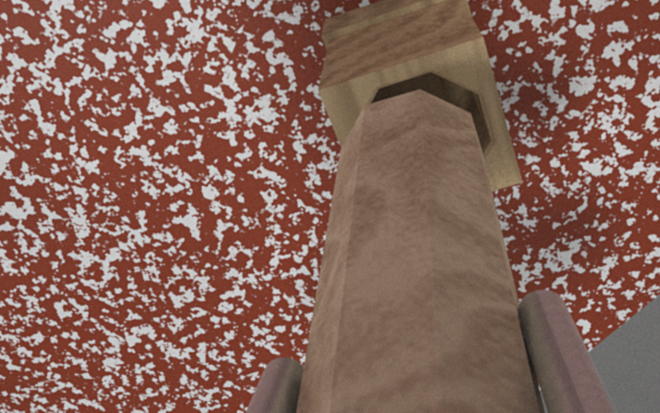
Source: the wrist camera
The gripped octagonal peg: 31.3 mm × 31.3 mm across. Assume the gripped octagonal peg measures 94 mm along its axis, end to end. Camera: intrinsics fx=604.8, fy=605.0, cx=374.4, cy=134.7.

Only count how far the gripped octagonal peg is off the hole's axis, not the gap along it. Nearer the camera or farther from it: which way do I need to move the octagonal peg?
Farther from it.
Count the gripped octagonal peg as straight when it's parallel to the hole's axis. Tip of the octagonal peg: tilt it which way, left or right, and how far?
3° to the left
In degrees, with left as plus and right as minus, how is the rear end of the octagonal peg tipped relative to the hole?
+3°
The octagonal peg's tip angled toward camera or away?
toward
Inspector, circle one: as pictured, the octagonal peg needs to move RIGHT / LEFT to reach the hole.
Right
